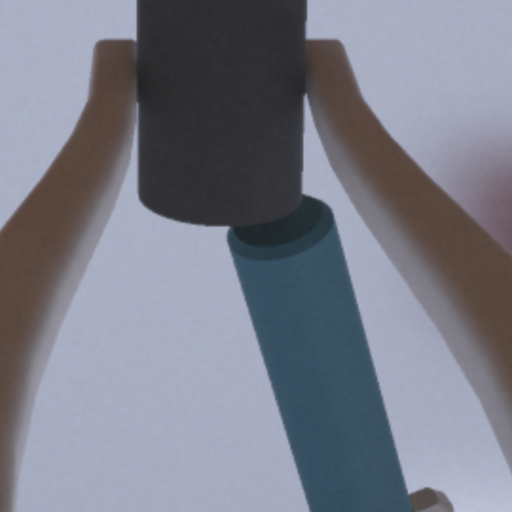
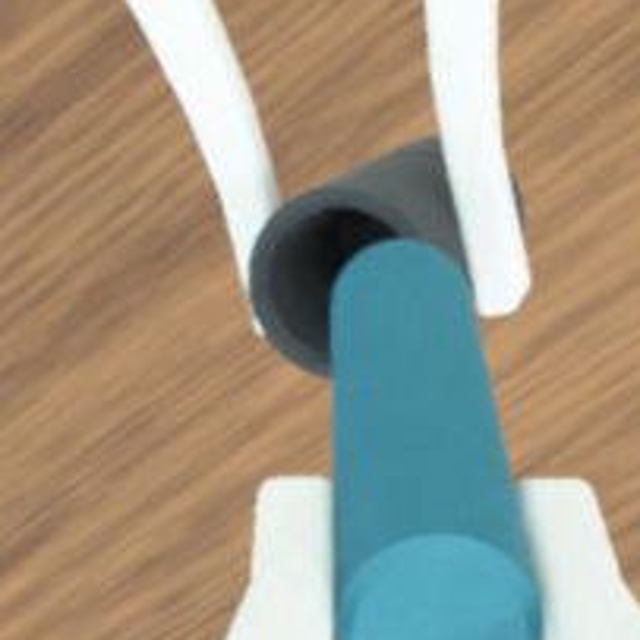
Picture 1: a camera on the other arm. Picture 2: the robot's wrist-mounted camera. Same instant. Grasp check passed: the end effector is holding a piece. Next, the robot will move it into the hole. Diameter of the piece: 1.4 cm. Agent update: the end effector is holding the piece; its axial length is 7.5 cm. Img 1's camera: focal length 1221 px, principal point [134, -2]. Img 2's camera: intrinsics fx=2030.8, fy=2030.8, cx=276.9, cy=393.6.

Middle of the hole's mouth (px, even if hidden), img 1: [219, 193]
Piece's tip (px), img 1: [277, 219]
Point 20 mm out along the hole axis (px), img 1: [218, 340]
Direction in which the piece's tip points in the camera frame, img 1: [-0.28, -0.89, -0.35]
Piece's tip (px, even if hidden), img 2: [400, 303]
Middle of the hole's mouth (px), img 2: [339, 284]
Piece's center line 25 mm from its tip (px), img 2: [410, 386]
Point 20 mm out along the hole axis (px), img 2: [278, 324]
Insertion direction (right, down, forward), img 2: [0.32, -0.24, 0.92]
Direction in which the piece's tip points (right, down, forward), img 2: [0.02, -0.34, 0.94]
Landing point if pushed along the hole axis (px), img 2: [411, 295]
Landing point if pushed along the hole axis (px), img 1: [278, 187]
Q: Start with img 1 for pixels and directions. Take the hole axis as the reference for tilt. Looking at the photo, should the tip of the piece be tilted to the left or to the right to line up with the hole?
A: To the right.
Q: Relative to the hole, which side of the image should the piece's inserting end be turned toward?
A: Right
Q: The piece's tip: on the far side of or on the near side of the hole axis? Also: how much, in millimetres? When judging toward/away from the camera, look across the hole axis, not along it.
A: 2.8 mm to the far side
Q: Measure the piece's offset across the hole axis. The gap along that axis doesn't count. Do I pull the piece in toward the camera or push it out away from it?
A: Pull it in toward the camera, 2.8 mm.
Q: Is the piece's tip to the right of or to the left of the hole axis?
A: Right
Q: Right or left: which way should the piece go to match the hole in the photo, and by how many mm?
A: Left, 7.3 mm
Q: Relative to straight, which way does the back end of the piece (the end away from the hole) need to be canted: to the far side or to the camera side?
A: Camera side
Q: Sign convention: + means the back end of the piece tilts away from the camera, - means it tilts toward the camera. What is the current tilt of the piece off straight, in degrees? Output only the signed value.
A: +10
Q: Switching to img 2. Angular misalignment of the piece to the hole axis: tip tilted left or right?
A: Left
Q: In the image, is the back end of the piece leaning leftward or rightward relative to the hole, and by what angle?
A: Rightward, 17°
